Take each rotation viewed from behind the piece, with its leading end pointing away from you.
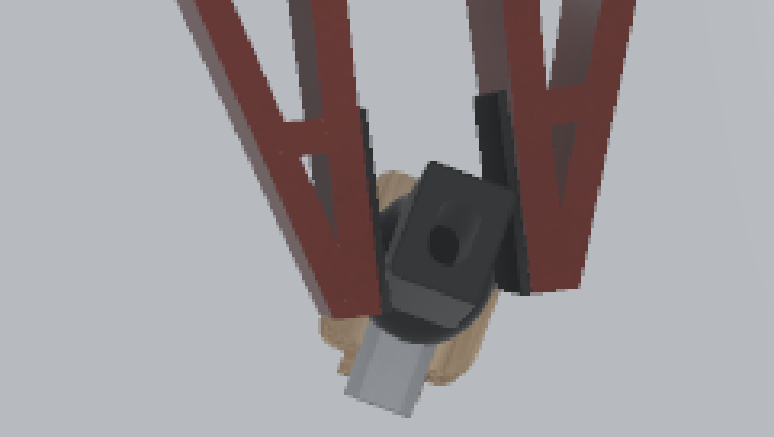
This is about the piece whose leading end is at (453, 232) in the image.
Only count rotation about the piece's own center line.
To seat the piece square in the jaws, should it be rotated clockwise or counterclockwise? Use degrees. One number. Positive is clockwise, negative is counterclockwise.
28
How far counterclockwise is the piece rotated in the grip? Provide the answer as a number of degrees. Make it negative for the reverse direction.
28
